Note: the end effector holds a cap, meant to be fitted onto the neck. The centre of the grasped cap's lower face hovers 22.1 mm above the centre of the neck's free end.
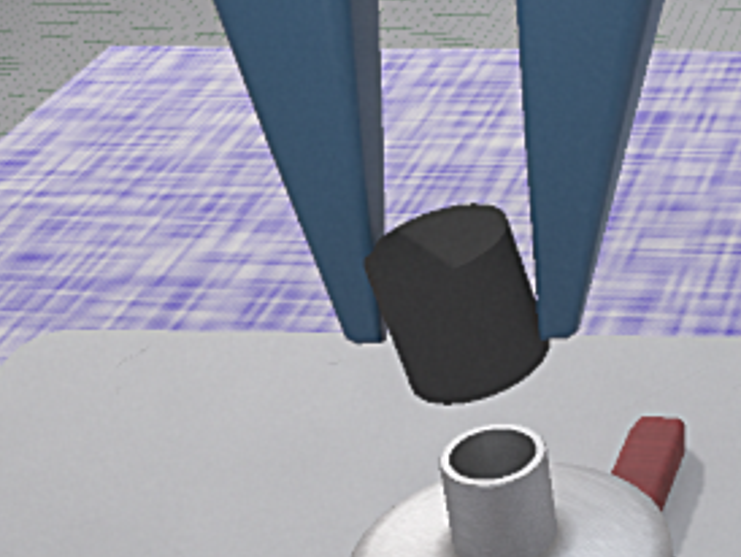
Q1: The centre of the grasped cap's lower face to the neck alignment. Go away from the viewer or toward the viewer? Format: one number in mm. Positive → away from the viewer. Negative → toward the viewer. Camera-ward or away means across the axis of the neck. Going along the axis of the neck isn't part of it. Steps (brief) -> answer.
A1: Leading end at (480, 363), neck at (492, 453)
Gap along the axis ≈ 22.1 mm
Pushed straight on, it lands at (496, 464)
Its miss has a component of 11.1 px toward the viewer
Scale that way ≈ 3.08 px/mm
Offset = 11.1 / 3.08 = 3.6 mm
=> 3.6
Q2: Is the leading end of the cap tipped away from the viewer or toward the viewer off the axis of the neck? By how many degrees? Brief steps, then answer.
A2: If it were straight, the cap would be seen about 58° from end-on
It's seen about 62° from end-on
Its tail end leans 62 - 58 = 4° away from the viewer, so its leading end points toward the viewer
=> Toward, 4 degrees
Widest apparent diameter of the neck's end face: 104 px
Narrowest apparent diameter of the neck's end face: 59 px
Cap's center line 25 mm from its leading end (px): (436, 244)
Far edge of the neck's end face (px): (488, 425)
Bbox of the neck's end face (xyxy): [441, 424, 544, 484]
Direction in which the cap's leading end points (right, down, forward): [0.26, 0.86, 0.43]
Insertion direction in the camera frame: [0.08, 0.88, 0.46]
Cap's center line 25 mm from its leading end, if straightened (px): (462, 241)
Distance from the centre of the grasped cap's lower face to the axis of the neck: 3.6 mm
